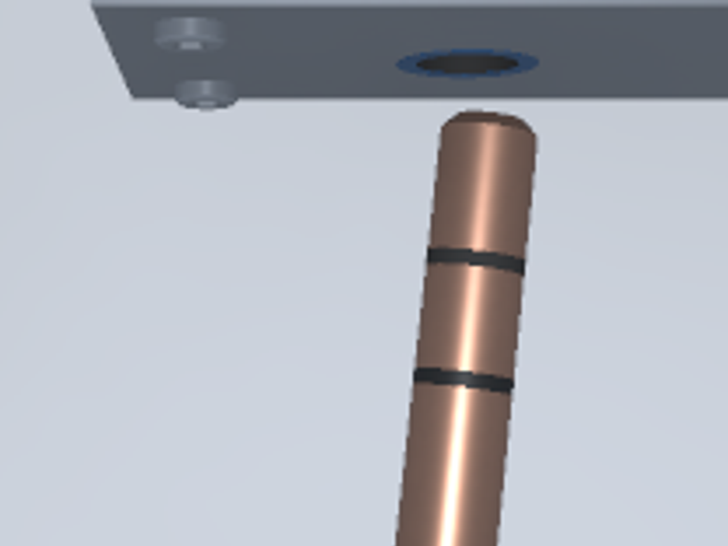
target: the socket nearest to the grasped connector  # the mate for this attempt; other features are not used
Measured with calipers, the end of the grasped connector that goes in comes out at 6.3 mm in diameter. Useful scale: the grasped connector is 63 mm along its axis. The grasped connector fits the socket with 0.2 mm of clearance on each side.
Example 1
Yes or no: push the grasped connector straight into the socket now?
No. Tilt the grasped connector's tail end 7° right, pivoting on its leading end. Move the grasped connector 1 mm left. Then guide it straight in.
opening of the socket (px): (467, 63)
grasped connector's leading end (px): (490, 117)
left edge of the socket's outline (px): (416, 64)
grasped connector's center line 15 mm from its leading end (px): (466, 350)
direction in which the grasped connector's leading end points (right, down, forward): [0.12, -0.96, 0.26]
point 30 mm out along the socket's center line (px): (475, 540)
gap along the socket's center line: 4 mm
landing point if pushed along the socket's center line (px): (489, 64)
